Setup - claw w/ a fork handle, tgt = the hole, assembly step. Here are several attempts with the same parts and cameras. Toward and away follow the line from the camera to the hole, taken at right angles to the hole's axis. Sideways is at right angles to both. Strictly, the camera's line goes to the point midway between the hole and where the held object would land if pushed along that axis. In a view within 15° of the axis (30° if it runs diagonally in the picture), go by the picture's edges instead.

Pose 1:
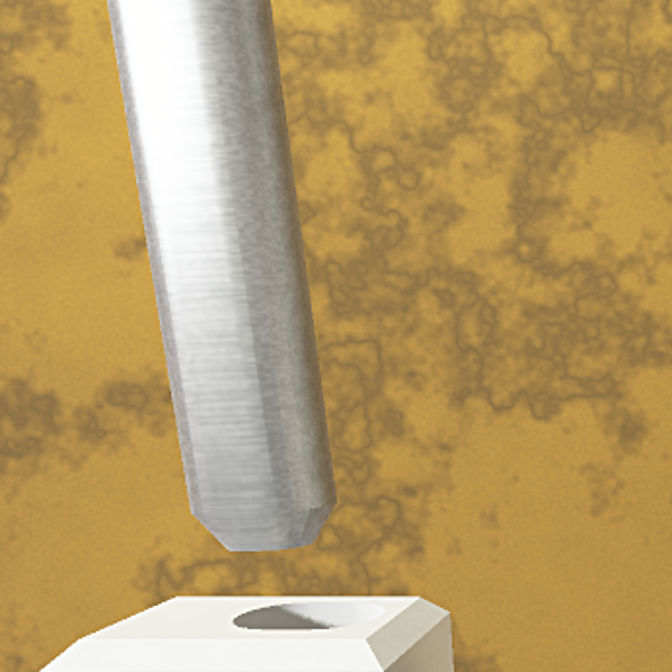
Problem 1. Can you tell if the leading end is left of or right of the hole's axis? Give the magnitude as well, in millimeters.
2.9 mm left
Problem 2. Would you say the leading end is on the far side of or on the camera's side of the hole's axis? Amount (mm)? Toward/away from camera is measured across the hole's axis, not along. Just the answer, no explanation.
1.6 mm to the camera's side
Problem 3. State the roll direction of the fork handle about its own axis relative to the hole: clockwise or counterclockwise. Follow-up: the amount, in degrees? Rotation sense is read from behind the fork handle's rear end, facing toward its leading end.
3.3 deg clockwise
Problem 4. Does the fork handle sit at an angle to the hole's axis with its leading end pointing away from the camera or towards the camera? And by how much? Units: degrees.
1.5 deg towards
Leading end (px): (271, 545)
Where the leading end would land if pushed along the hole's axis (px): (279, 622)

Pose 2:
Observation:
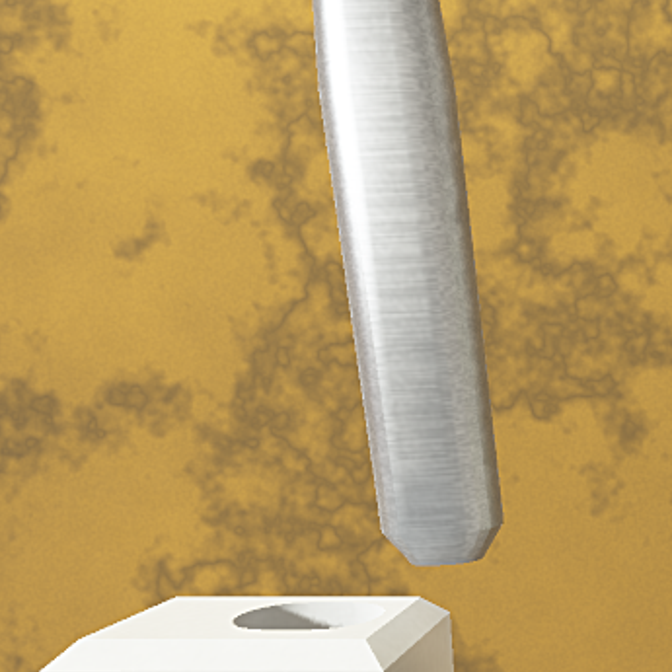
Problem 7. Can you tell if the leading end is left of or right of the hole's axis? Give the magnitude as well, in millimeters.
14.8 mm right
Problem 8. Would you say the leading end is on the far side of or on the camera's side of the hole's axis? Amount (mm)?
7.0 mm to the far side
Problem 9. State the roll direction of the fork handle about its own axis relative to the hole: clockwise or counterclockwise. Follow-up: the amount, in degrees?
3.0 deg counterclockwise
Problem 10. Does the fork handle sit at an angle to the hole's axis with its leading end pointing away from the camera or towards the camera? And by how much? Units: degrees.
0.1 deg away
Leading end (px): (448, 559)
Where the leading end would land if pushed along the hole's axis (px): (449, 588)
